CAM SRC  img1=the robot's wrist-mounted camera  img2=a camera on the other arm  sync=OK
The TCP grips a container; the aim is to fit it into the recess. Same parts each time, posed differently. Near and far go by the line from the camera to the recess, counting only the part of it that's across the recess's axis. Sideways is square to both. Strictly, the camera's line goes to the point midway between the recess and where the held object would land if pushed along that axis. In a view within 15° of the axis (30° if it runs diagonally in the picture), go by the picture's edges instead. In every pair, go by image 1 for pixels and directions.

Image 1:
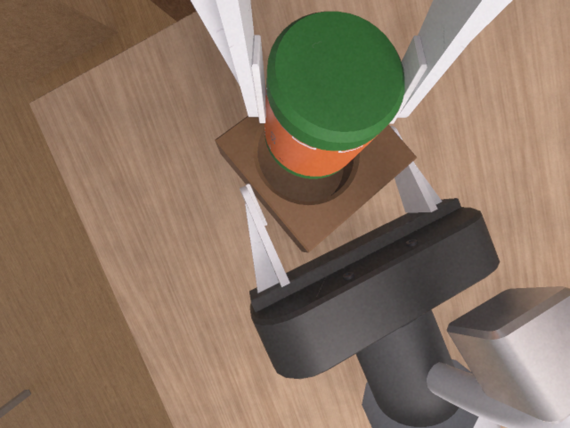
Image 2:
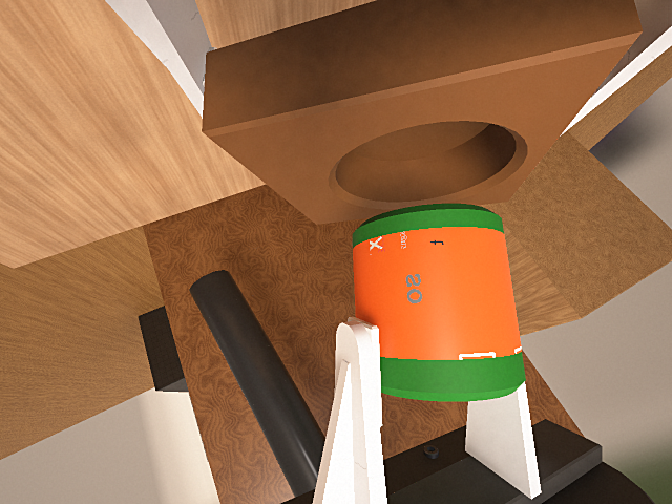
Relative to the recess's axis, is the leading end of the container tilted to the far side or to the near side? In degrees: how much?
0°
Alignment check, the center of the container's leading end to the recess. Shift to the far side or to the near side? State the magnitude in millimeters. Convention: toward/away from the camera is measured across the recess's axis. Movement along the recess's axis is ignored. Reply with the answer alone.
near side, 1.6 mm
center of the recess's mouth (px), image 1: (307, 151)
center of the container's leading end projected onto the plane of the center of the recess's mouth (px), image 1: (305, 146)
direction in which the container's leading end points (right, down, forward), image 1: [-0.10, 0.12, 0.99]

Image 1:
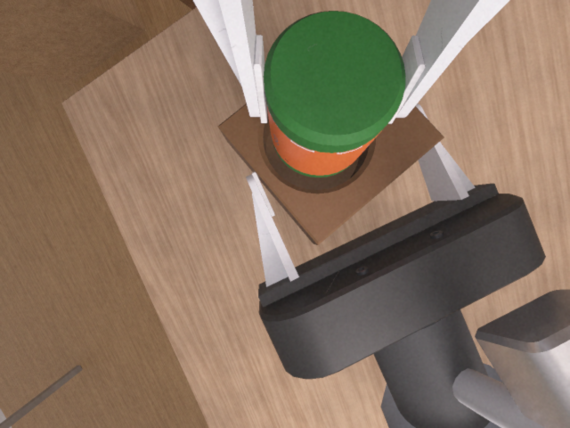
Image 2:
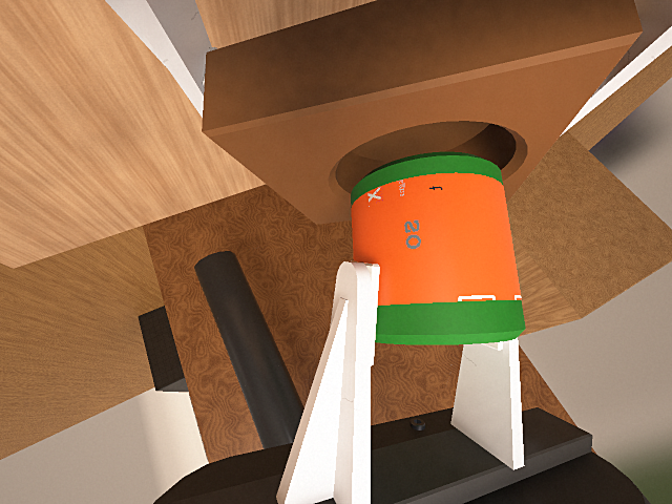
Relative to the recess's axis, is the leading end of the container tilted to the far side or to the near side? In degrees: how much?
0°
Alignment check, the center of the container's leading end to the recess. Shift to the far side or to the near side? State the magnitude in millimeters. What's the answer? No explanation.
0.0 mm
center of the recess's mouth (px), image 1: (316, 135)
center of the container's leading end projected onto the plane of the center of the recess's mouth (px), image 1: (316, 135)
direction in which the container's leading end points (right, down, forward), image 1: [0.00, 0.09, 1.00]
